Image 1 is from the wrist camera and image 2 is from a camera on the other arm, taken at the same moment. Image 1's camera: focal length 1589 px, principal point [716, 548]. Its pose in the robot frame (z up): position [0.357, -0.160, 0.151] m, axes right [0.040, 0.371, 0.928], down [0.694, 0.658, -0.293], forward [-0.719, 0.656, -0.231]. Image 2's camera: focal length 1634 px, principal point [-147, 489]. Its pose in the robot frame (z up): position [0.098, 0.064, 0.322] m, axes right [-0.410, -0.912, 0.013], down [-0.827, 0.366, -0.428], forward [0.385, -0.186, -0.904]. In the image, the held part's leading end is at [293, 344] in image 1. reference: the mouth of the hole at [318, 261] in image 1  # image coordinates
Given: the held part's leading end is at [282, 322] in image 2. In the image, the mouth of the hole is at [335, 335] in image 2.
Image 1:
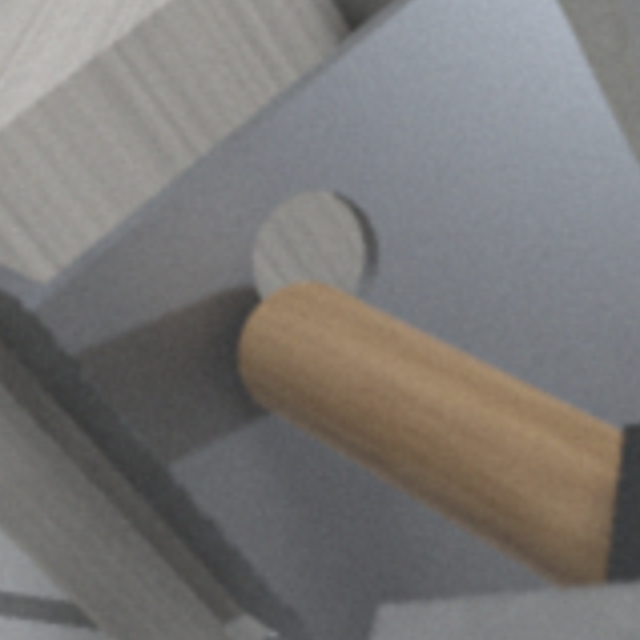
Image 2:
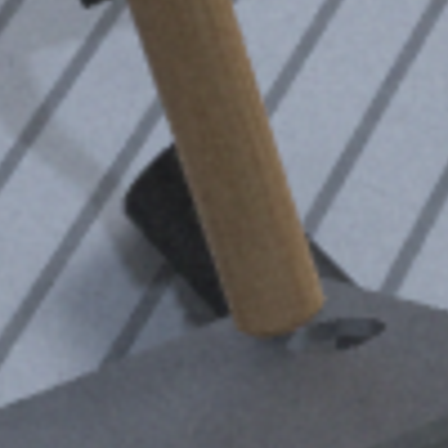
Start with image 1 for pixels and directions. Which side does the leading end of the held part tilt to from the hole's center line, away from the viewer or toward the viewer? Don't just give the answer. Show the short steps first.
If it were straight, the held part would be seen about 31° from end-on
It's seen about 35° from end-on
Its tail end leans 35 - 31 = 4° away from the viewer, so its leading end points toward the viewer
Final answer: Toward

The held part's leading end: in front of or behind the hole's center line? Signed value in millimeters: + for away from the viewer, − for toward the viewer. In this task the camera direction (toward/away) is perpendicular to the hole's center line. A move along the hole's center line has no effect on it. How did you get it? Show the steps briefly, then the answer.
Image 1: leading end at [293, 344], hole at [318, 261]
Image 2: leading end at [282, 322], hole at [335, 335]
Let g be the gap along the axis, d the offset away from image 1's camera, and s the offset downward in image 1
s ≈ 10.2 mm
In image 1 it looks 0.1 mm out along the axis: 0.51 g + 0.86 d - 0.04 s = 0.1
In image 2 it looks 4.3 mm out along the axis: 0.94 g - 0.29 d + 0.16 s = 4.3
Solving: g = 2.6 mm, d = -0.9 mm
Final answer: -0.9

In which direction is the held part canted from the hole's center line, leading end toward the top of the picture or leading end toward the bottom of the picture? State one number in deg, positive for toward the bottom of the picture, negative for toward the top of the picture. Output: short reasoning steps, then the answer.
Leading end at [293, 344]
50 mm back along its center line: [561, 493]
If it were straight, that would be at [550, 451]
The difference has a component of 36.7 px toward the bottom of the picture
At about 10.22 px/mm, that's 36.7 / 10.22 = 3.6 mm
Its tail end leans asin(3.6 / 50) = 4° that way, so its leading end points toward the top of the picture
Final answer: -4

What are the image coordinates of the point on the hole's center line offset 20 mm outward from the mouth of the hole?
[409, 292]

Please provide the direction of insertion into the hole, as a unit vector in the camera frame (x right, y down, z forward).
[-0.67, -0.29, 0.68]

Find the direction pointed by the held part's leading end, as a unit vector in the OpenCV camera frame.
[-0.69, -0.37, 0.62]

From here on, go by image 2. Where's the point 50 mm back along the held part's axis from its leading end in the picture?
[197, 59]

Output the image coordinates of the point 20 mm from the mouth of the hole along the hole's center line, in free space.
[314, 227]

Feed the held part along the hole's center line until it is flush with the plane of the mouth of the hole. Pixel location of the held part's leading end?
[285, 334]

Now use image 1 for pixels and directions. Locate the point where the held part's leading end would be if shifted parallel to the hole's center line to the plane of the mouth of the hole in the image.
[283, 339]
